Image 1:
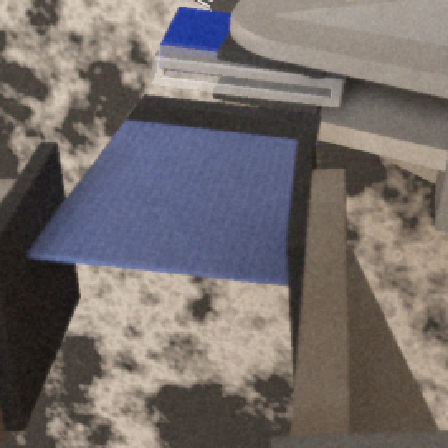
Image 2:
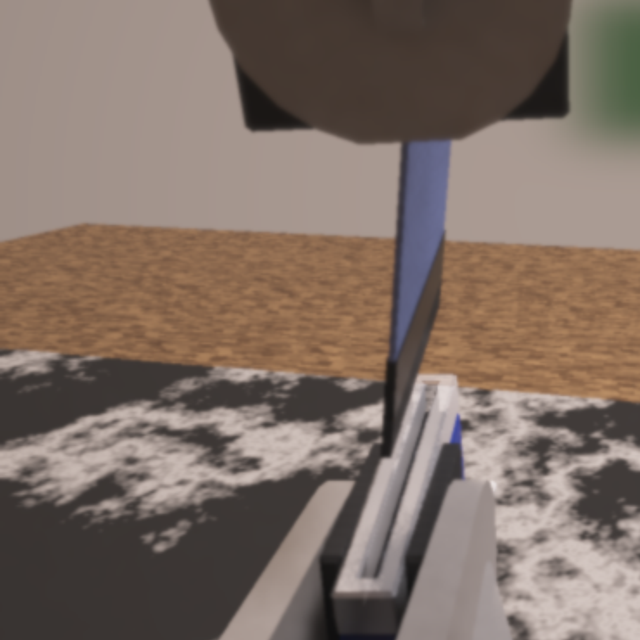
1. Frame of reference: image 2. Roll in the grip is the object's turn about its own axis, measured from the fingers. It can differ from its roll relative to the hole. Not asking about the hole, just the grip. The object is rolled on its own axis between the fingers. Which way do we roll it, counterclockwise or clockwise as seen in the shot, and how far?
Counterclockwise, 8°
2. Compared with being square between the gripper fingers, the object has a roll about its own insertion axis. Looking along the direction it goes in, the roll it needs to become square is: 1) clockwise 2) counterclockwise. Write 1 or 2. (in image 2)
2
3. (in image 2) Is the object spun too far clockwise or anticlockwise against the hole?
anticlockwise
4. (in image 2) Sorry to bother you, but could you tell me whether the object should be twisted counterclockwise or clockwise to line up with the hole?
Clockwise
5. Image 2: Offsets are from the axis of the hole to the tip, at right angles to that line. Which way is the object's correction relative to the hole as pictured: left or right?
Left
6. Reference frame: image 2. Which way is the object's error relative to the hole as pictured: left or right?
Right
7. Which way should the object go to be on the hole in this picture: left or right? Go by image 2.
left
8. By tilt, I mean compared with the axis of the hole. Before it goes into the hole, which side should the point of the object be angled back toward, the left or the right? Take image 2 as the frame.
It should be angled back toward the right.
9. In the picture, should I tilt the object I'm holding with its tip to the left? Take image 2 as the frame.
No
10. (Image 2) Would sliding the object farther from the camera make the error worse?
Yes
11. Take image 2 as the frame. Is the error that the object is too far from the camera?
Yes
